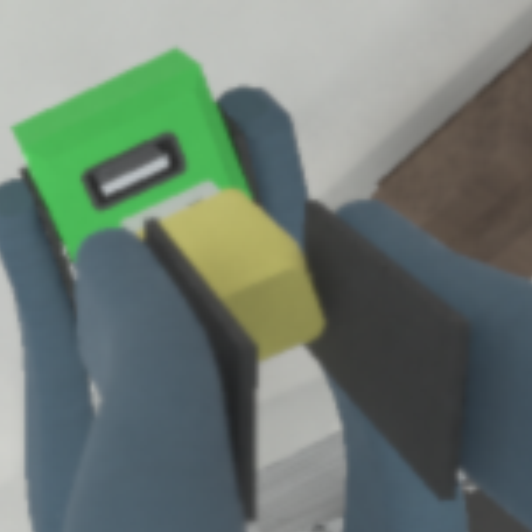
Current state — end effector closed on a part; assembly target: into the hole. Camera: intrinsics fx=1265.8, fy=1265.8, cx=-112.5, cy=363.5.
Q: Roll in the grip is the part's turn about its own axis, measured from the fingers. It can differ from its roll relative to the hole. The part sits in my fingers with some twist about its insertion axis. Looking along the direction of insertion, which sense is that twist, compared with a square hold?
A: Counterclockwise
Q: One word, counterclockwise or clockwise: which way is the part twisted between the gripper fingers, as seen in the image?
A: counterclockwise
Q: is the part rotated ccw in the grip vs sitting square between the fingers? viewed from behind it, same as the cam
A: yes
